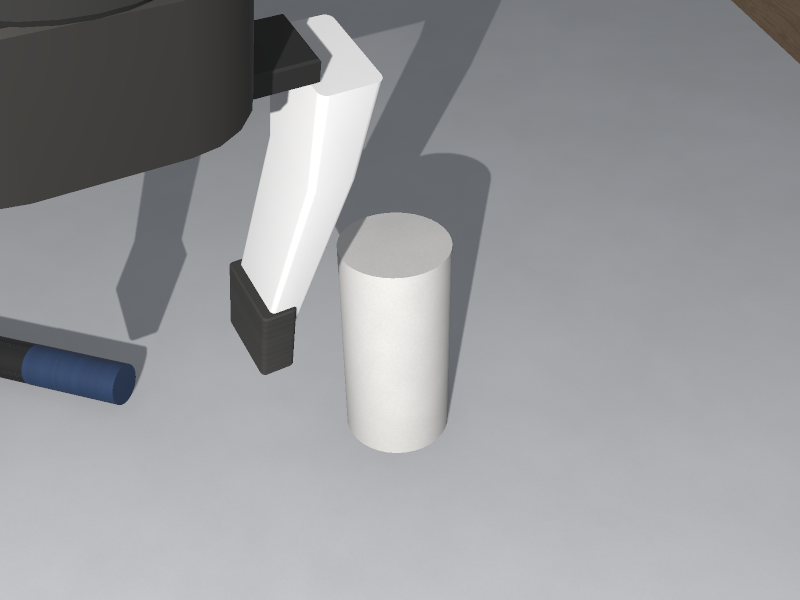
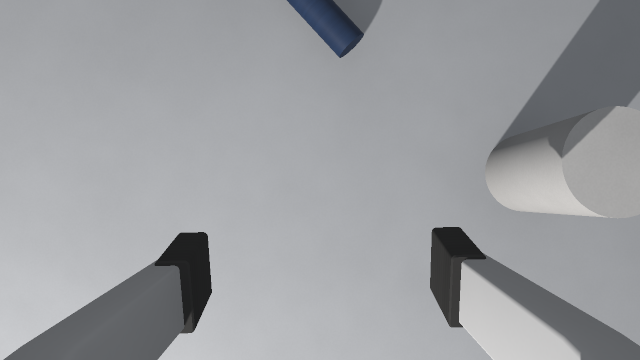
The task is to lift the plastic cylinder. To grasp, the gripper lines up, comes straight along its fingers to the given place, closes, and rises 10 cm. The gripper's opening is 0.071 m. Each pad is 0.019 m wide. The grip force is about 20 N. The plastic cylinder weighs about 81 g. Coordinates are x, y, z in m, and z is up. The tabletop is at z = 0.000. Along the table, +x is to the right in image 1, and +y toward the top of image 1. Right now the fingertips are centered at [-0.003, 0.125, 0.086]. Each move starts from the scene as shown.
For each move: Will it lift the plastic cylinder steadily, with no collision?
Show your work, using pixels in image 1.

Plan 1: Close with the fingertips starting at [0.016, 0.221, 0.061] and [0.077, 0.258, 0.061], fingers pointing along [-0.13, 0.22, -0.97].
Open fingertips: [249, 259] and [418, 202]
Their height above the table: 0.061 m
Way in: clear.
Between the pads: nothing. They close 0.008 m to the side of it.
Answer: No

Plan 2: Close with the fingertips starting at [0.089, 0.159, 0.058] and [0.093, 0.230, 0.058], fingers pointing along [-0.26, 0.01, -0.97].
Open fingertips: [462, 383] and [463, 251]
Their height above the table: 0.058 m
Way in: clear.
The fingers overlap it by 0.019 m from their tips.
They only catch its edge, so the first finger pushes it aside.
Answer: No

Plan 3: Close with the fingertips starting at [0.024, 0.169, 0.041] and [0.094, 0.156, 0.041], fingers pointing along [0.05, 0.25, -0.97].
Open fingertips: [260, 403] and [477, 429]
Their height above the table: 0.041 m
Way in: clear.
Between the pads: nothing. They close 0.015 m to the side of it.
Answer: No
